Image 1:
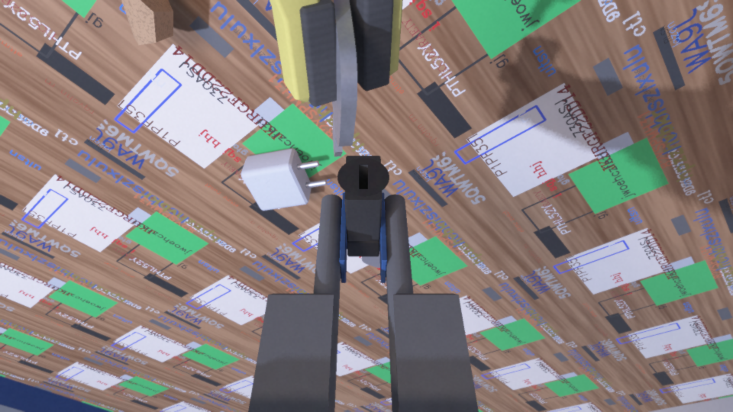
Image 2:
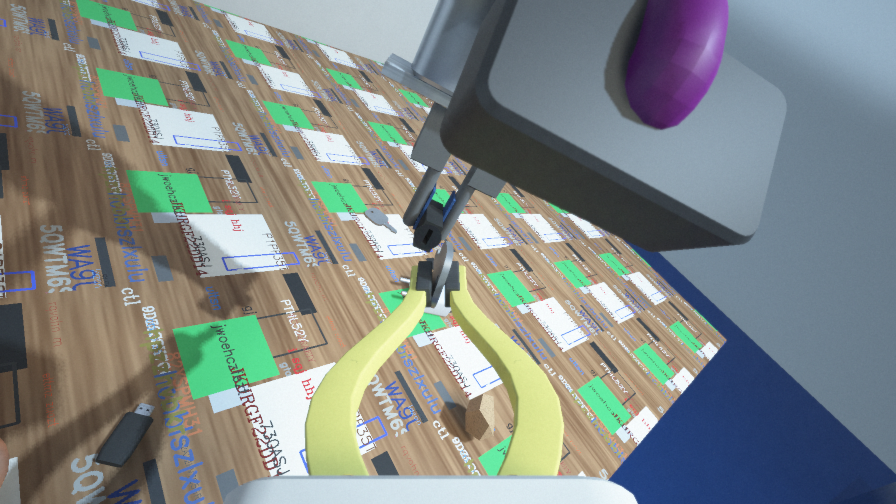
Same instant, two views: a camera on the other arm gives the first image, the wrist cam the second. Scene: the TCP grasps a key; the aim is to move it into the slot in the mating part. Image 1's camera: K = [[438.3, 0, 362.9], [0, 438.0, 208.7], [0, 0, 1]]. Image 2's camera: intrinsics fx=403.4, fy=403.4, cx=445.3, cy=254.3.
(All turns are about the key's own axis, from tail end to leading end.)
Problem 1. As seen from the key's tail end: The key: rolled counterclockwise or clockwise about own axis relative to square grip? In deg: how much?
Clockwise, 19 degrees

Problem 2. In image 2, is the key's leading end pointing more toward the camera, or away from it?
Away
